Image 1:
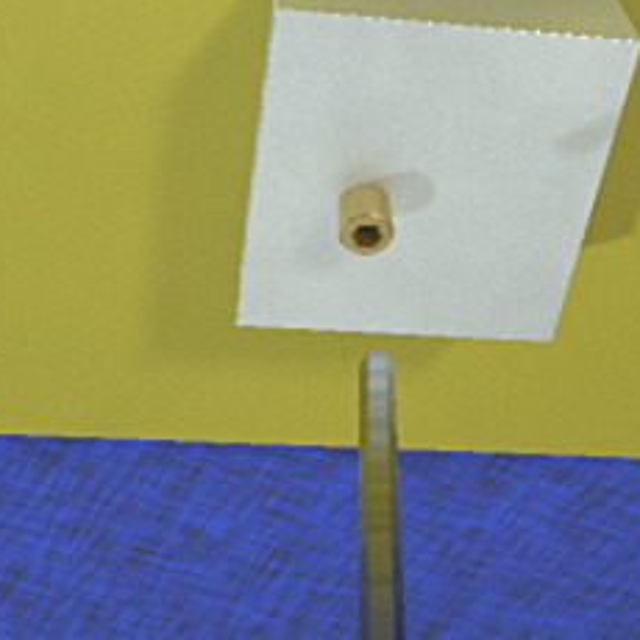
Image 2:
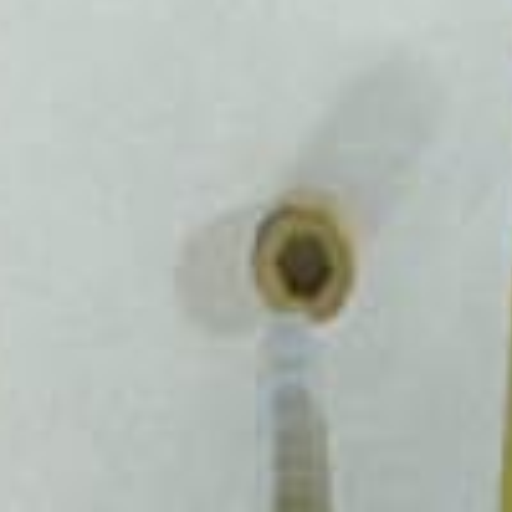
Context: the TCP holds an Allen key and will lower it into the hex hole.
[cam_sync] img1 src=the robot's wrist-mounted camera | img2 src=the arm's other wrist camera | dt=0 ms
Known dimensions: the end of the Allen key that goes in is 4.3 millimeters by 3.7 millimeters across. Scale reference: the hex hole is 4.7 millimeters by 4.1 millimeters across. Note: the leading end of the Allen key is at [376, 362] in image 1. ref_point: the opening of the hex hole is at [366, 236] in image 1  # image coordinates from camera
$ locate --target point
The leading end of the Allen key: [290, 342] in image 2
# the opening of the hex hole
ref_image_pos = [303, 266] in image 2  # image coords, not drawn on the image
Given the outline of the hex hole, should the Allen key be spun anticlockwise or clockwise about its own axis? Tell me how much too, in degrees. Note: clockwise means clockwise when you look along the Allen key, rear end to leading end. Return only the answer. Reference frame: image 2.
clockwise, 9°
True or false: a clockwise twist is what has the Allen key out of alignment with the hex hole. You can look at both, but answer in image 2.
False
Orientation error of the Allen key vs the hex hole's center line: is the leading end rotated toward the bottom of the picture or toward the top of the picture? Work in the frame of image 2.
up
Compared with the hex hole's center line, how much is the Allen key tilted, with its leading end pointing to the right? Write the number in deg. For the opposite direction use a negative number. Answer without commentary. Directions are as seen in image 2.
-3
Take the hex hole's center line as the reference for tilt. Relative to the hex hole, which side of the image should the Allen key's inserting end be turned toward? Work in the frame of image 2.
Right
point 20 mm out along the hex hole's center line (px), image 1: [377, 364]
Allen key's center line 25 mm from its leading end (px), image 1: [380, 575]
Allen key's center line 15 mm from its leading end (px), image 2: [292, 463]
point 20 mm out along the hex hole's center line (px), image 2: [289, 345]
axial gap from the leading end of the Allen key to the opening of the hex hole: 19.7 mm
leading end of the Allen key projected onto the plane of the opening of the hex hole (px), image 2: [303, 264]
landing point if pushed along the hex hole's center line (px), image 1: [366, 237]
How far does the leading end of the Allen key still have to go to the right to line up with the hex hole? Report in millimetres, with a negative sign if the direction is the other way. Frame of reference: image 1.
0.0
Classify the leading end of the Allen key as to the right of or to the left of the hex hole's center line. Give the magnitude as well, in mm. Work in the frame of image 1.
0.0 mm
